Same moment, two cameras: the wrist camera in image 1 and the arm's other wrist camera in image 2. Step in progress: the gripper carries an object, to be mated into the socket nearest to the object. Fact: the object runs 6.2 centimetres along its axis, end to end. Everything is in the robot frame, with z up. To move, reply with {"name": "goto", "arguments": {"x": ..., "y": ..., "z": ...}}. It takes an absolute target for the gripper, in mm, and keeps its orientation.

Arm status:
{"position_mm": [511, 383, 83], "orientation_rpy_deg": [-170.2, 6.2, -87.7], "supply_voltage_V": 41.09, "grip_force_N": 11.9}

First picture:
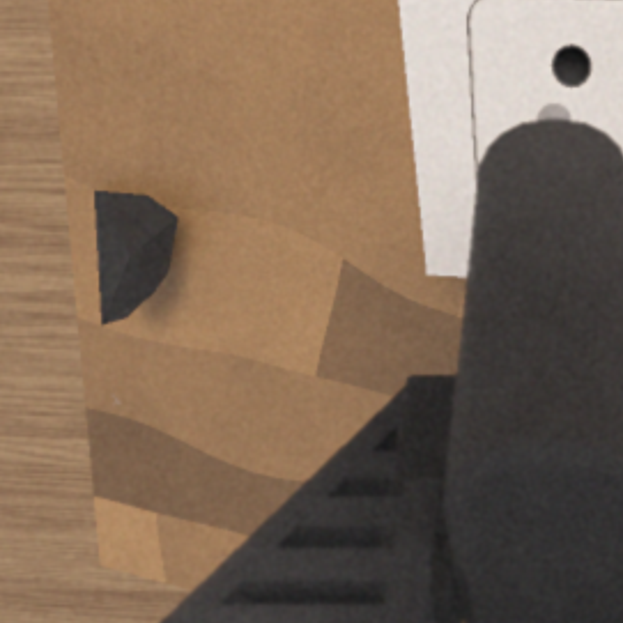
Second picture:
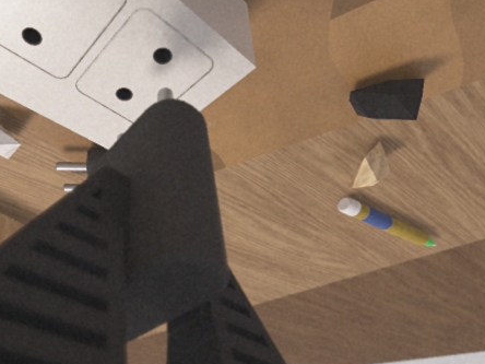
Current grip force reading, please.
11.9 N
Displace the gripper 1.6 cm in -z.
{"name": "goto", "arguments": {"x": 511, "y": 383, "z": 67}}
